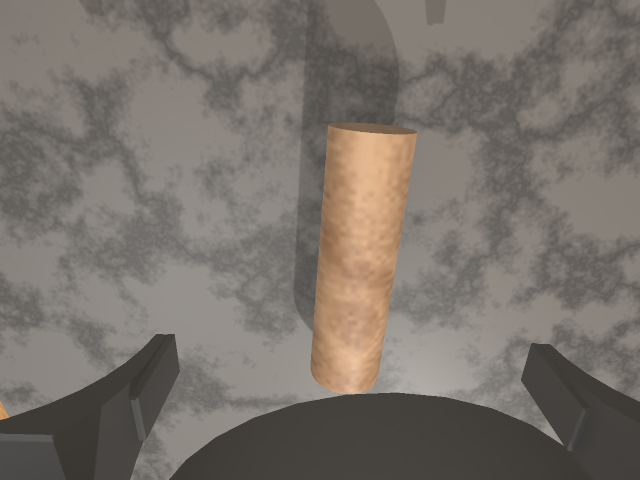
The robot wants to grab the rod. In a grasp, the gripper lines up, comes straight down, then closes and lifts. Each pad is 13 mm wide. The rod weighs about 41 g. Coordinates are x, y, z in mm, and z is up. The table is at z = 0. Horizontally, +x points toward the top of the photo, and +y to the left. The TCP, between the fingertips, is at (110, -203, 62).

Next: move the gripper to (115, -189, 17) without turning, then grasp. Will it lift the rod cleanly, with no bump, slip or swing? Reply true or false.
true

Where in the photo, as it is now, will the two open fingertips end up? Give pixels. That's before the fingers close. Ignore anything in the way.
(182, 264) and (434, 271)

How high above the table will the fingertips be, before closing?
17 mm

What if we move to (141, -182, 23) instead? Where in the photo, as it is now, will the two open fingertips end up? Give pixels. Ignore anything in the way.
(146, 204) and (427, 212)

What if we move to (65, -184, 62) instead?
(140, 466) and (439, 473)

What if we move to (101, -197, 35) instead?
(192, 323) and (466, 330)

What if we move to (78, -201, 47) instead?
(200, 400) and (480, 407)
